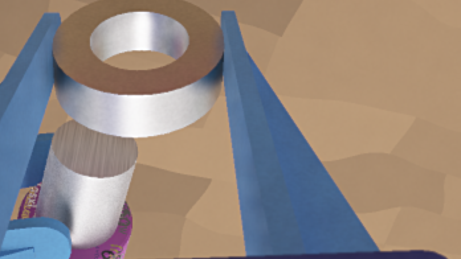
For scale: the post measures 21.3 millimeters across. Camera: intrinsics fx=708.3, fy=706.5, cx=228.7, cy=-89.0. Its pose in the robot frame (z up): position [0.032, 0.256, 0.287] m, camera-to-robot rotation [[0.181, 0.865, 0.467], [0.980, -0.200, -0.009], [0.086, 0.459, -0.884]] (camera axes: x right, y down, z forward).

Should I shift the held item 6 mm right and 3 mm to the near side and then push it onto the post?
No. That move goes the wrong way. Tilt the held item's rear end 12 degrees right and 5 degrees to the far side, pivoting on its leading end. Shift the held item 6 mm left and 3 mm to the near side. Then guide it straight on.
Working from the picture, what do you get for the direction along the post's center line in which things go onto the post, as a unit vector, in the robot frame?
[0.89, -0.45, 0.08]
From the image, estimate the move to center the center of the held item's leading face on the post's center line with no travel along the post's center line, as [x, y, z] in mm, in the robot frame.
[-2.9, -5.5, 1.7]
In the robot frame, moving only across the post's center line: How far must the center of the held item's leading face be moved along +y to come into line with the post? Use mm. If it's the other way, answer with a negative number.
-6
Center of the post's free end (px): (95, 146)
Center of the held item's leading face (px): (139, 78)
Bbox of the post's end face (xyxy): [51, 117, 138, 178]
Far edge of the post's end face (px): (103, 118)
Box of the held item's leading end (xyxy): [54, 31, 221, 137]
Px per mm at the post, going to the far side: 2.8
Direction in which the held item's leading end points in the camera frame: [-0.06, 0.90, 0.43]
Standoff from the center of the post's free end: 20 mm
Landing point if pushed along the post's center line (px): (121, 144)
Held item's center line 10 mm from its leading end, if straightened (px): (149, 44)
